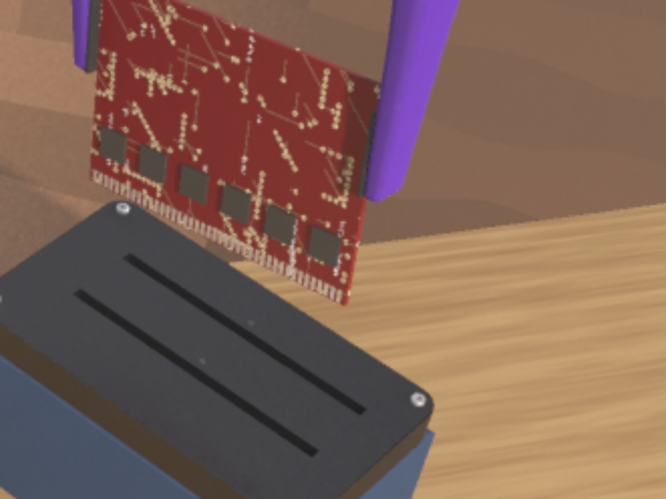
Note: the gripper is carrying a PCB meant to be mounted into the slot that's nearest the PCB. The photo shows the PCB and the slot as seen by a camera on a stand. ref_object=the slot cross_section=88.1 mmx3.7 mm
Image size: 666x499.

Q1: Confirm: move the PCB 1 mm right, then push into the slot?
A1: No. Tilt the PCB's top 4° right and 10° toward the camera, pivoting on its lower end. Then make that move, and slide it straight in.

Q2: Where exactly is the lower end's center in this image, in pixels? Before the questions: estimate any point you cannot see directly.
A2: [212, 239]

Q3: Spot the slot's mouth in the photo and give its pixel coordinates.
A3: [191, 369]

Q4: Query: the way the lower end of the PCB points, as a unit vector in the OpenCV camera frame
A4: [-0.04, 0.78, 0.63]

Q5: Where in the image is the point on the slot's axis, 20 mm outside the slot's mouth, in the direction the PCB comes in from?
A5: [202, 319]

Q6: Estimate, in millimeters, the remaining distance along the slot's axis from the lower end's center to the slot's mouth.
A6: 49 mm

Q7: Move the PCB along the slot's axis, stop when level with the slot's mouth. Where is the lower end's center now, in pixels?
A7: [186, 368]
